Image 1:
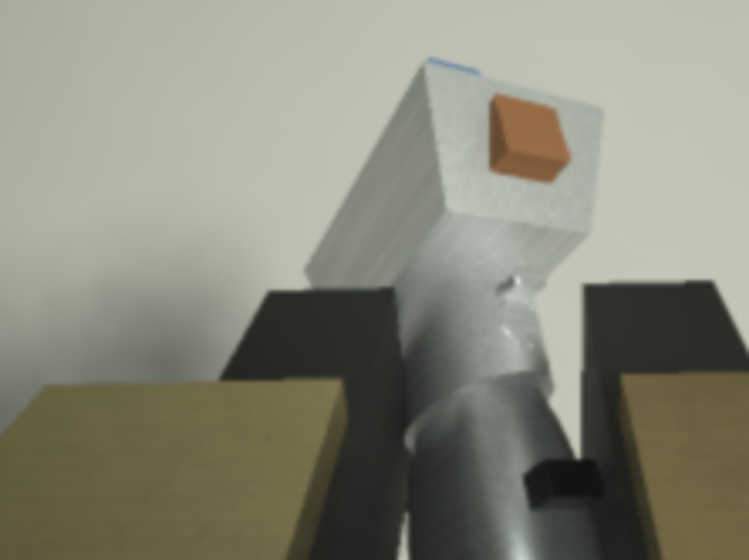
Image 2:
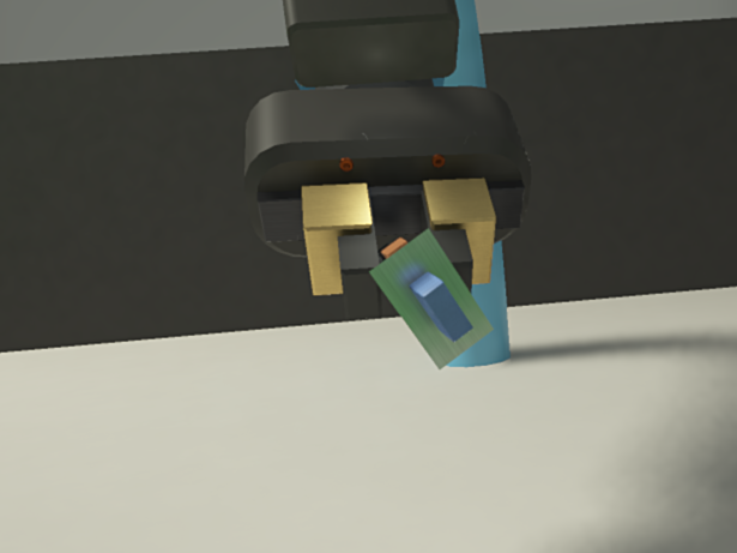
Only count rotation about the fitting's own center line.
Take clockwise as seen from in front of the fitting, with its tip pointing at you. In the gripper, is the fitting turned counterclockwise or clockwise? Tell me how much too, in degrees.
counterclockwise, 31°
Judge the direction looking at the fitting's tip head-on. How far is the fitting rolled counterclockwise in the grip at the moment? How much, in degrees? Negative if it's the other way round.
31
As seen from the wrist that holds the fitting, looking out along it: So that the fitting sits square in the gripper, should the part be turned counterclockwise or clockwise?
counterclockwise
